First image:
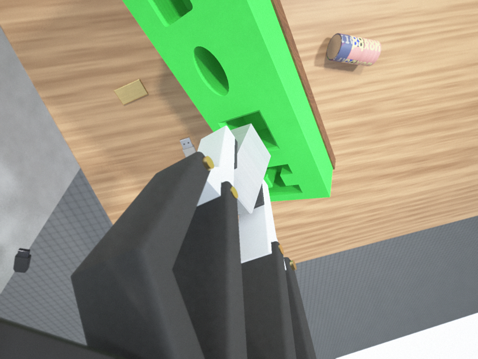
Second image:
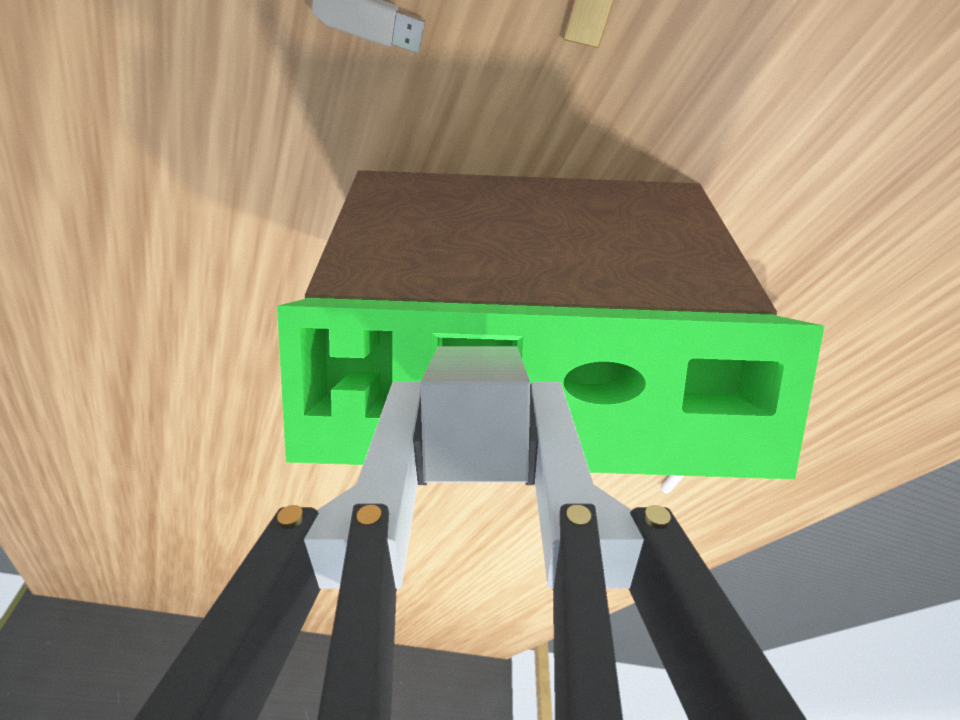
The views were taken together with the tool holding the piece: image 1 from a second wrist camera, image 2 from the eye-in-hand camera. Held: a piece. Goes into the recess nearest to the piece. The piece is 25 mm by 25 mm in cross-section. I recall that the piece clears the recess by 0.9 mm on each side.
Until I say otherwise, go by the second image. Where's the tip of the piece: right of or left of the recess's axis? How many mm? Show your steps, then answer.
Leading end at (477, 384), recess at (476, 378)
Gap along the axis ≈ 8.6 mm
Pushed straight in, it lands at (477, 377)
Its miss has a component of 1.6 px right
Scale that way ≈ 2.96 px/mm
Offset = 1.6 / 2.96 = 0.5 mm
So: right, 0.5 mm
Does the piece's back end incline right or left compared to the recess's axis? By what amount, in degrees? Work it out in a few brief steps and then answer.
Leading end at (477, 384)
30 mm back along its center line: (476, 414)
If it were straight, that would be at (476, 414)
The difference has a component of 0.0 px right
At about 3.85 px/mm, that's 0.0 / 3.85 = 0.0 mm
Its back end leans asin(0.0 / 30) = 0° that way
So: 0°
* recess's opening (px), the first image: (249, 136)
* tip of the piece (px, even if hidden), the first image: (244, 144)
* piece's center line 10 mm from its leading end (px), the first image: (239, 155)
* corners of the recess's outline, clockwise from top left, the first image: (221, 124), (258, 112), (276, 147), (241, 155)
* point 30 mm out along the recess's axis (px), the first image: (234, 170)
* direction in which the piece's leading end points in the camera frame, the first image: [0.30, -0.74, 0.60]
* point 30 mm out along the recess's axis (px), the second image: (474, 406)
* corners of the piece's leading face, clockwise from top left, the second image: (439, 348), (515, 348), (514, 419), (441, 419)
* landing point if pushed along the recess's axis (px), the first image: (248, 135)
